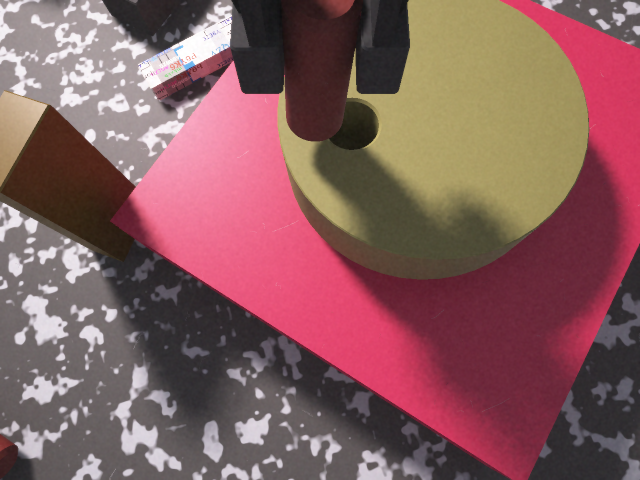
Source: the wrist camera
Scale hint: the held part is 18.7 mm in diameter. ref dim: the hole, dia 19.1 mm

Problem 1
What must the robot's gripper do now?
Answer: Tilt the held part's upper end 5° left, pivoting on its tip. Shift the held part 13 mm right and 3 mm away from the camera. Then slide it straight in.
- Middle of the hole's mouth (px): [351, 123]
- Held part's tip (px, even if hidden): [314, 119]
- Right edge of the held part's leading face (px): [336, 119]
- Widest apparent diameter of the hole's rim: 55 px
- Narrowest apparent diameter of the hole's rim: 48 px
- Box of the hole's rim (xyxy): [324, 100, 378, 148]
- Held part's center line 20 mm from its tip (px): [316, 83]
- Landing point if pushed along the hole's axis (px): [315, 132]
